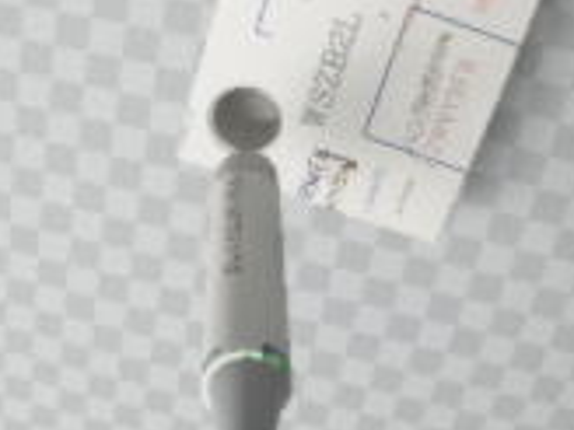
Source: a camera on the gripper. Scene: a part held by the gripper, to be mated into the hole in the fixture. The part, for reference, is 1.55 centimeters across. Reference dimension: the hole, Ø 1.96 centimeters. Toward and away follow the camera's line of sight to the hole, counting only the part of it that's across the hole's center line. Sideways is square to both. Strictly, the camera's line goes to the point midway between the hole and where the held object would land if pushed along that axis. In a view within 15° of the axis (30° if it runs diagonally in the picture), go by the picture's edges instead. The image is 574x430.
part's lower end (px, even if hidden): (246, 177)
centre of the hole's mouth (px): (246, 121)
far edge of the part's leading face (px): (236, 201)
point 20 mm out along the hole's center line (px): (233, 149)
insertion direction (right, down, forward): [0.17, -0.52, 0.84]
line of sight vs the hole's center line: 23°
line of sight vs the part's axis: 25°
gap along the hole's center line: 36 mm
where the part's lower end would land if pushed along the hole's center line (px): (267, 125)

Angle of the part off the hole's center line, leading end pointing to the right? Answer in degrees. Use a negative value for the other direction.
-9

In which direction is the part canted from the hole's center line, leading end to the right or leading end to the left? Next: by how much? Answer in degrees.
left, 9°

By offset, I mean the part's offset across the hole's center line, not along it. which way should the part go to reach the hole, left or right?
left
